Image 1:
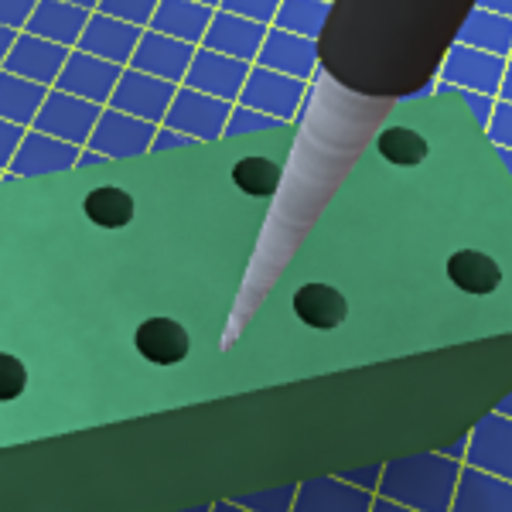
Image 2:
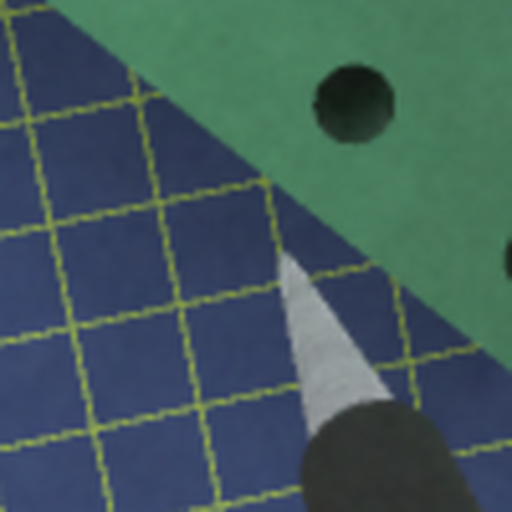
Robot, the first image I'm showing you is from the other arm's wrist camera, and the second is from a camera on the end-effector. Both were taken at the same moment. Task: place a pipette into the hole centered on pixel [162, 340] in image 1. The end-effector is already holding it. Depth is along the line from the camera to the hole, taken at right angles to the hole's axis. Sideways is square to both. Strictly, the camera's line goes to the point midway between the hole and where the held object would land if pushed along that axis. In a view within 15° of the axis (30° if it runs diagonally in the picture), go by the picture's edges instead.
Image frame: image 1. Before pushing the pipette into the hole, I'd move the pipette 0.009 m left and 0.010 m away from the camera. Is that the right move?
Not yet. Tilt the pipette's back end 4° towards the camera, pivoting on its tip. Then make that move, and guide it straight in.
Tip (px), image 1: (224, 346)
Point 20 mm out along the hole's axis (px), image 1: (188, 273)
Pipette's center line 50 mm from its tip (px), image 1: (365, 72)
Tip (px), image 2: (284, 260)
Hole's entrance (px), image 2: (354, 104)
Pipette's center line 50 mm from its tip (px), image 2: (370, 462)
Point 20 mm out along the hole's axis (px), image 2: (371, 151)
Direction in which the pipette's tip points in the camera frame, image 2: [-0.18, -0.13, 0.97]
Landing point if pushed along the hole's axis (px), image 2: (273, 199)
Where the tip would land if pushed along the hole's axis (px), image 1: (191, 413)
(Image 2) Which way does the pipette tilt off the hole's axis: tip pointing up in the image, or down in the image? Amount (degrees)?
0°
